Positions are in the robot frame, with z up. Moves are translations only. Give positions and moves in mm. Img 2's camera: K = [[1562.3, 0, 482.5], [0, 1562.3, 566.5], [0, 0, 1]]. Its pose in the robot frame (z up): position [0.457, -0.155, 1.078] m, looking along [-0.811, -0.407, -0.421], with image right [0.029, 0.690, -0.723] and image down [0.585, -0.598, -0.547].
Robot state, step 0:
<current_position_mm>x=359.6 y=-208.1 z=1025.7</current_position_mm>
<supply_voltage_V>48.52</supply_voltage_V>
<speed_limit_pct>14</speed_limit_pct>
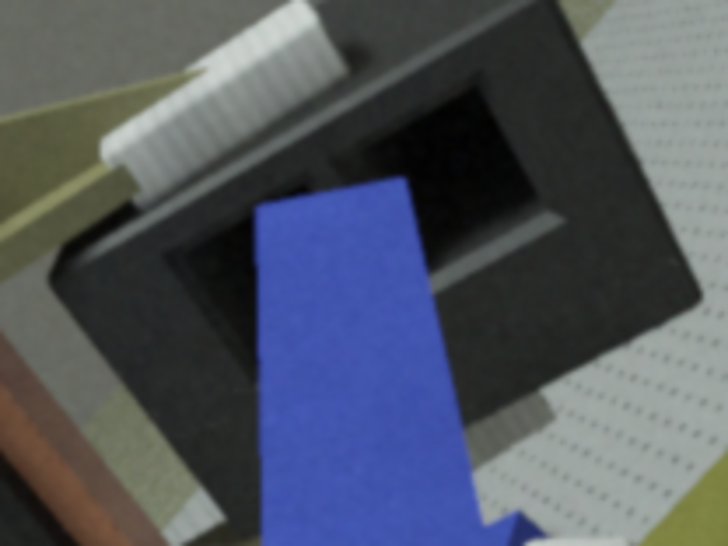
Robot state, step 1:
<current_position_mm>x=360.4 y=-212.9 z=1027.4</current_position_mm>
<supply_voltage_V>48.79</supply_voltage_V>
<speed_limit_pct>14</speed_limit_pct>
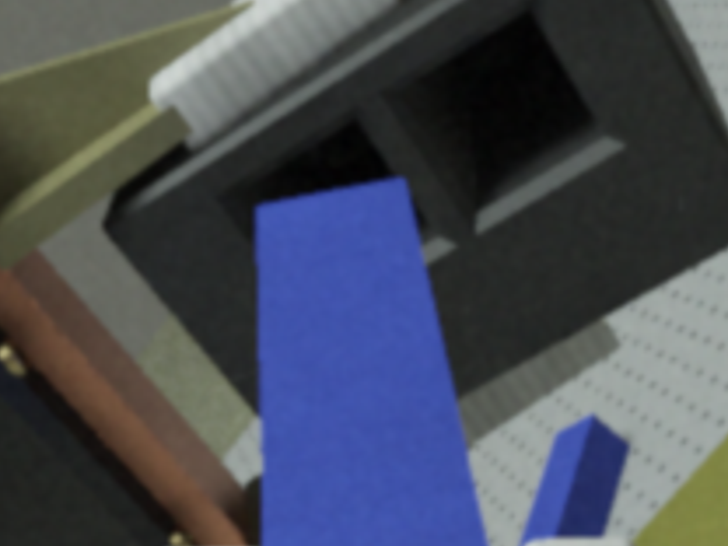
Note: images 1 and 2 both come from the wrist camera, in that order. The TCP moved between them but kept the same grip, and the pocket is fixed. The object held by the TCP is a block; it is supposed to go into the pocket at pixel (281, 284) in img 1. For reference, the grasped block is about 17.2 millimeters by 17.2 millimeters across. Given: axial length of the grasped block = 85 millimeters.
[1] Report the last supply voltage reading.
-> 48.79 V
